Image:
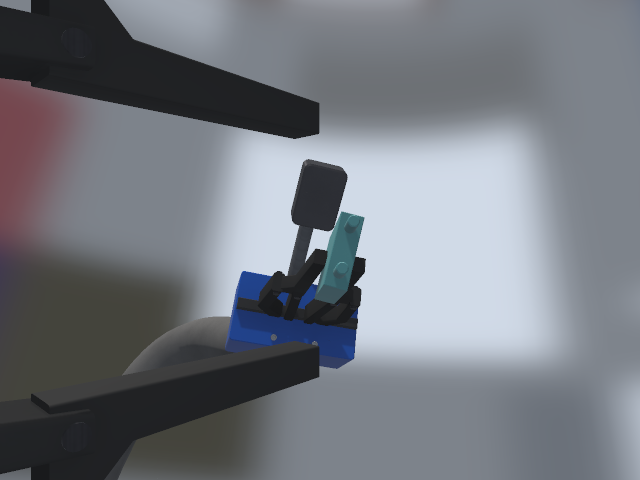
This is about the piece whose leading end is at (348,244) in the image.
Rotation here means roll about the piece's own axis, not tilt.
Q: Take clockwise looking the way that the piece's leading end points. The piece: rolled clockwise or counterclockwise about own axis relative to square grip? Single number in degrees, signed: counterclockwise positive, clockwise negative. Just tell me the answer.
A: +5.2
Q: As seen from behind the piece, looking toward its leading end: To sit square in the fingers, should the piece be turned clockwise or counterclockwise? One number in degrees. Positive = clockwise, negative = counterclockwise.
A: +5.2
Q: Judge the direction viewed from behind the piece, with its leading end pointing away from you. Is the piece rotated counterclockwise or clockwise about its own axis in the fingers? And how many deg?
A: 5.2° counterclockwise
